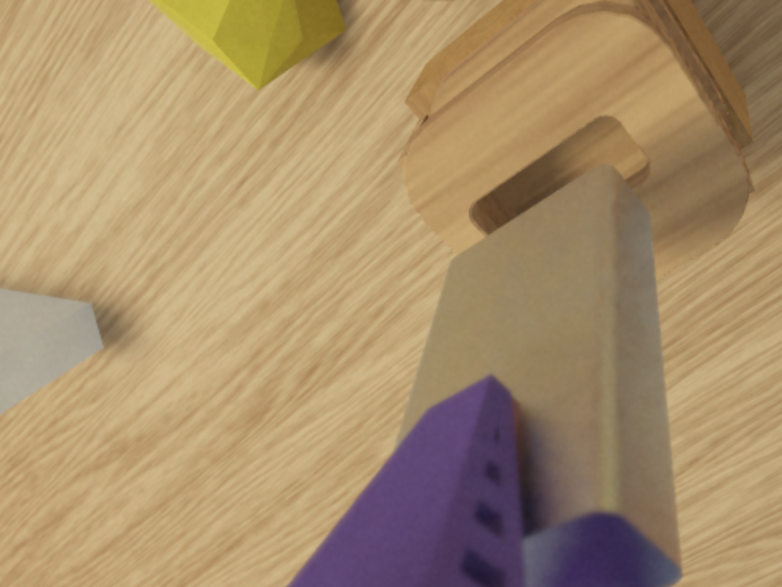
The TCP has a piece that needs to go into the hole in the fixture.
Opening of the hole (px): x=558, y=193
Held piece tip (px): x=547, y=244
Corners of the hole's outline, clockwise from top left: x=463, y=211, x=610, y=109, x=657, y=174, x=514, y=265
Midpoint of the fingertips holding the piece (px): x=528, y=452
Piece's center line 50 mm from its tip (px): x=524, y=438
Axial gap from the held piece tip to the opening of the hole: 28.8 mm
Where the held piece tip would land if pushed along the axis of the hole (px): x=555, y=174
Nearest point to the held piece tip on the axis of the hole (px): x=551, y=264
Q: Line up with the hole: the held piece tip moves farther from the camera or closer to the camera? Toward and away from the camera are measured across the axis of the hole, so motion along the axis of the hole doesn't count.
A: Farther
